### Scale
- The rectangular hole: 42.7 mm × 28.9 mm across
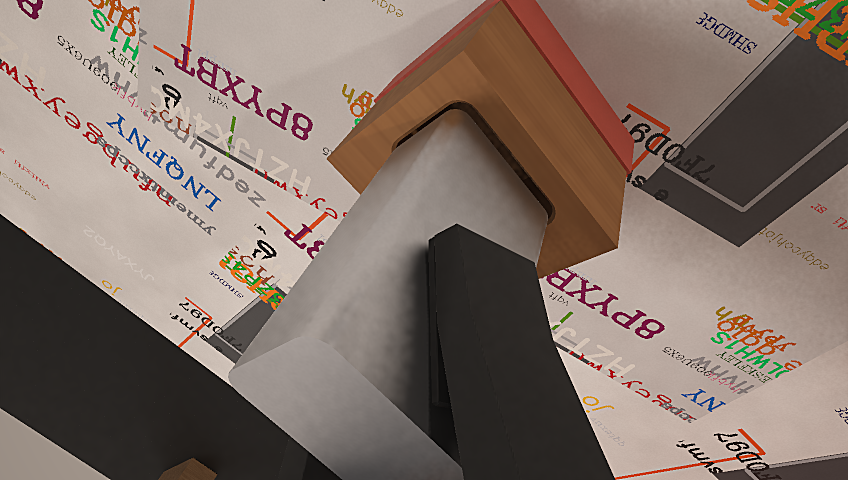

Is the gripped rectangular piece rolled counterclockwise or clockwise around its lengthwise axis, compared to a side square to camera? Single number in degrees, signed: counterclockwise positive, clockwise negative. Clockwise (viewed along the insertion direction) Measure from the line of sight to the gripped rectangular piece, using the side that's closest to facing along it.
-29
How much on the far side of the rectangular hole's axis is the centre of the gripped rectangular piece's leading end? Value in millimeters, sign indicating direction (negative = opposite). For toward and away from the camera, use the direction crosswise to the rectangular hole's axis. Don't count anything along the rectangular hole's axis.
0.3
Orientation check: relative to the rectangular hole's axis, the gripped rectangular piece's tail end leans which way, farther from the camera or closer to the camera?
Closer
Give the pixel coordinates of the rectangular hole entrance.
(472, 182)
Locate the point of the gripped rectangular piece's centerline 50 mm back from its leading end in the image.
(409, 313)
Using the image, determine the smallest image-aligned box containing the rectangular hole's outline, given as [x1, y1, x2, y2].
[388, 96, 559, 253]
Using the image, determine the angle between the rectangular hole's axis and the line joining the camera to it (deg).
37°
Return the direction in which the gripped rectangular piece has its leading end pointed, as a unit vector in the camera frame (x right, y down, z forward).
[0.30, -0.59, 0.75]
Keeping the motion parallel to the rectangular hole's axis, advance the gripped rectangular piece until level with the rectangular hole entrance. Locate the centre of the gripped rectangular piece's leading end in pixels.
(471, 183)
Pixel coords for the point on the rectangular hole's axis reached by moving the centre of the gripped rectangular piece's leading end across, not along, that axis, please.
(469, 187)
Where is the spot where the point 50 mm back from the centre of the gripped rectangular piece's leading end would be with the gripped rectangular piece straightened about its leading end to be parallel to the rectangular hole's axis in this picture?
(405, 318)
